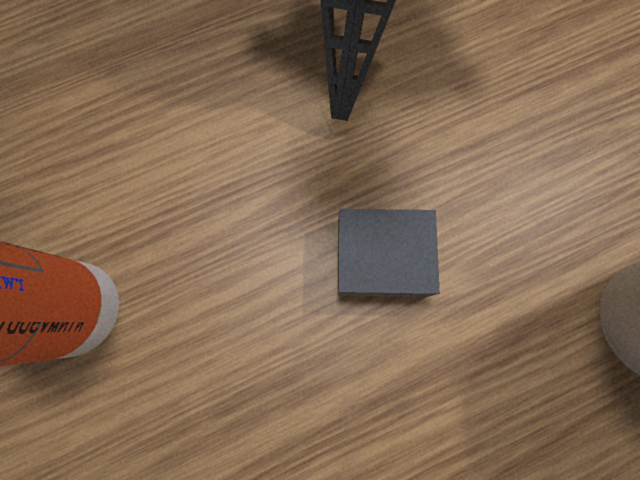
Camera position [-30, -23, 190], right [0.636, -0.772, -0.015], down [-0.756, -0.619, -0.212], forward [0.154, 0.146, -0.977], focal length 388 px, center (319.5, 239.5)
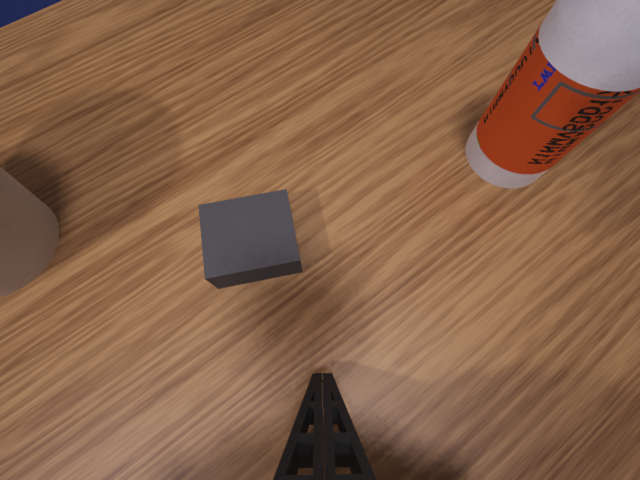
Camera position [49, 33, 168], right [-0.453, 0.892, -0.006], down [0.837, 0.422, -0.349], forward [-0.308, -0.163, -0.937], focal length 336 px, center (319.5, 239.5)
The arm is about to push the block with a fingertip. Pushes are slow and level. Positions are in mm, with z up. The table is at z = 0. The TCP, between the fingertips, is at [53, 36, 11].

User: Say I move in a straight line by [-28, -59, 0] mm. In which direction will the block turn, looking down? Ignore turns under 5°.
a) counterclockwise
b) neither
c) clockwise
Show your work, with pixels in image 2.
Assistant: The push goes from [322, 376] to [240, 262].
In image 2, it goes mostly up.
The center of mass is at [252, 239].
The push's line passes left of the center of mass.
Pushing up, left of the center of mass, turns it clockwise.
Answer: c
